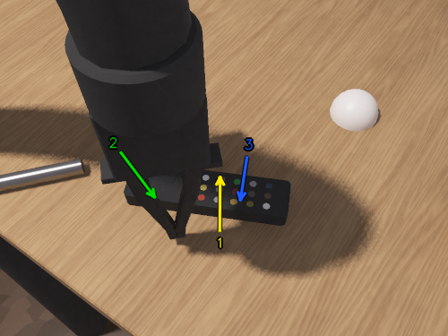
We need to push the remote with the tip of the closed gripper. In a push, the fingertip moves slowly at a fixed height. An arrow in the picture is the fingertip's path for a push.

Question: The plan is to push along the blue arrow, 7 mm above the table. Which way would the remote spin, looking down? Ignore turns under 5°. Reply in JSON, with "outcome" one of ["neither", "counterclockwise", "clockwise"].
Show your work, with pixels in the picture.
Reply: The push goes from (246, 157) to (240, 199).
In the picture, it goes mostly down.
The center of mass is at (207, 192).
The push's line passes right of the center of mass.
Pushing down, right of the center of mass, turns it clockwise.
Answer: {"outcome": "clockwise"}
